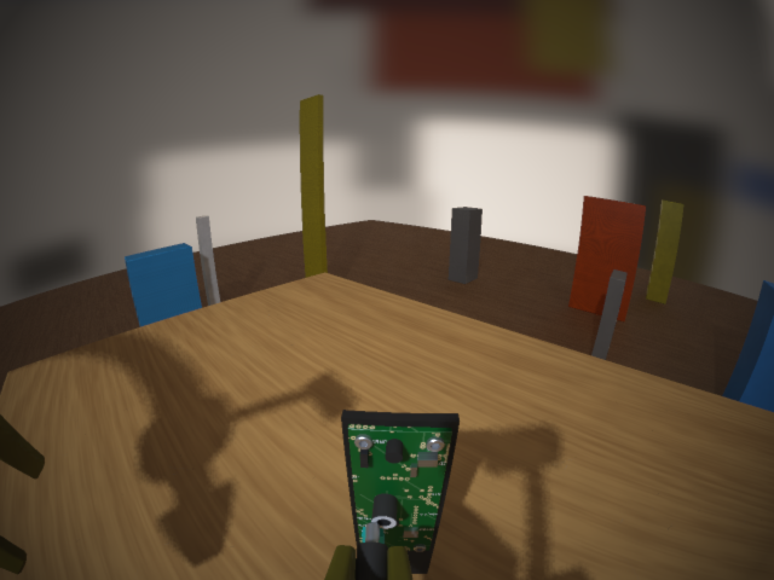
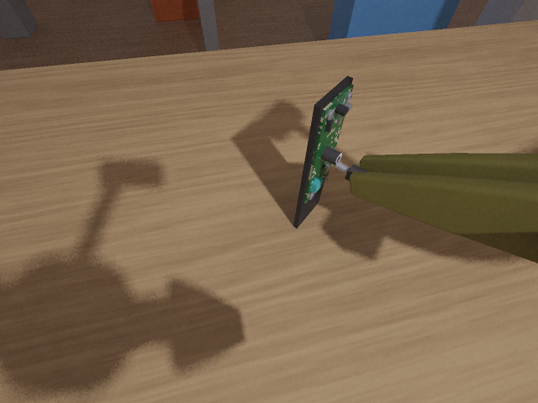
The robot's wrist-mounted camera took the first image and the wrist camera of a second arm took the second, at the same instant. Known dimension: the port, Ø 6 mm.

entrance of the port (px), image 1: (383, 522)
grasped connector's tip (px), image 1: (372, 524)
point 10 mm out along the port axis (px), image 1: (382, 542)
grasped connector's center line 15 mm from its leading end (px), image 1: (371, 556)
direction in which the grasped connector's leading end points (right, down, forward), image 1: [0.00, -0.43, 0.90]
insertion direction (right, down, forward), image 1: [0.06, -0.34, 0.94]
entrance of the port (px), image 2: (338, 159)
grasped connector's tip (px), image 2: (335, 164)
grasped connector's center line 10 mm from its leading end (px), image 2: (347, 170)
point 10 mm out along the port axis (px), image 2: (350, 165)
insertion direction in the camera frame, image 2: [-0.79, -0.50, 0.35]
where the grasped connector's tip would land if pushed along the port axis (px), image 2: (335, 163)
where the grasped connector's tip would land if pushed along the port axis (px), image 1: (372, 523)

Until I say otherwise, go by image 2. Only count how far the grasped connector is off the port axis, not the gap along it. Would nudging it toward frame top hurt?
No

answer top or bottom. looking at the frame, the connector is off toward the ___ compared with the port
bottom

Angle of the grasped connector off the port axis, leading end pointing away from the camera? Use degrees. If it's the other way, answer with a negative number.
-6

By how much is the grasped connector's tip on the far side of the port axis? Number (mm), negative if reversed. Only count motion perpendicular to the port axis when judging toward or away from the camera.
-2

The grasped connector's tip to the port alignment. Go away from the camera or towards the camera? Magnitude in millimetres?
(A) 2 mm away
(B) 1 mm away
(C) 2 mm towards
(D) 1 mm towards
A

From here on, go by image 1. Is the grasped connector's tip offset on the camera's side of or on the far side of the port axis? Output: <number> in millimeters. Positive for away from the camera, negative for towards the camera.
1
